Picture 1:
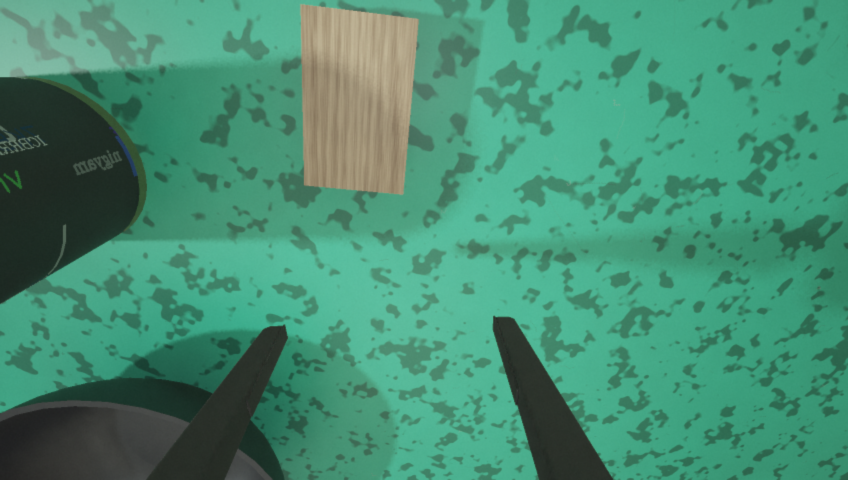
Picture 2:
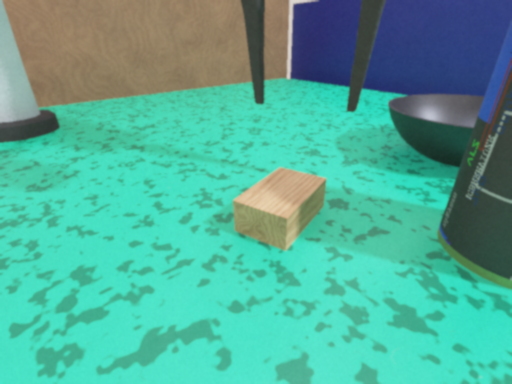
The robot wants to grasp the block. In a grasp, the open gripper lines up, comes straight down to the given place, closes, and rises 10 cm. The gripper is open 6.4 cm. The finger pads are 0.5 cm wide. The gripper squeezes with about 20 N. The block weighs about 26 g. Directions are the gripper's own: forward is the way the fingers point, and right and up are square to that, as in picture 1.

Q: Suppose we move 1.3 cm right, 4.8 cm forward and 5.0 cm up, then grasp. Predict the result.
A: A finger hits the block on the way in.

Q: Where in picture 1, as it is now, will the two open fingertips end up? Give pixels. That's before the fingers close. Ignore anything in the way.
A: [335, 137] and [507, 131]

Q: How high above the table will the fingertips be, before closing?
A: 1.0 cm
